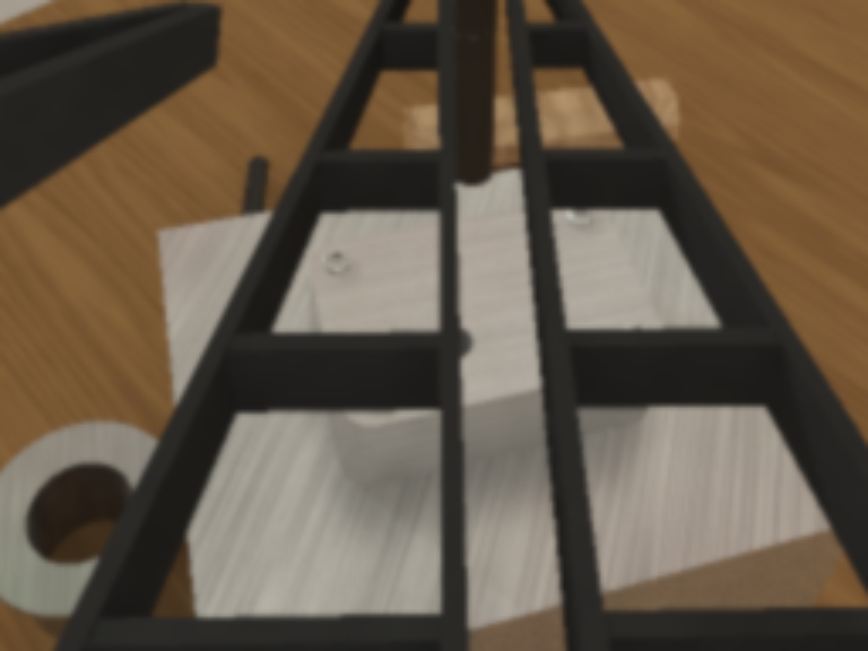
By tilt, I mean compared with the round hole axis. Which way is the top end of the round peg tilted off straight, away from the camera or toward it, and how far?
Away from the camera, 4.5 degrees
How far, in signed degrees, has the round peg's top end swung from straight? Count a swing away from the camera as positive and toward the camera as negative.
+4.5°
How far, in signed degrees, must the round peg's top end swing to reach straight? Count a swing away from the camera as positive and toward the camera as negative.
-4.5°
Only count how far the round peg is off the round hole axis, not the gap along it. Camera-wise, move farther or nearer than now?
Farther
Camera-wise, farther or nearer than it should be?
Nearer
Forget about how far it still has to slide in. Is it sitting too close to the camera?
Yes
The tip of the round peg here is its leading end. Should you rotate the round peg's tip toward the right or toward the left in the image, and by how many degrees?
Toward the left, 3.9°
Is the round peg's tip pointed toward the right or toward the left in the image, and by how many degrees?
Toward the right, 3.9°
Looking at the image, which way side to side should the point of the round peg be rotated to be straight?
Left
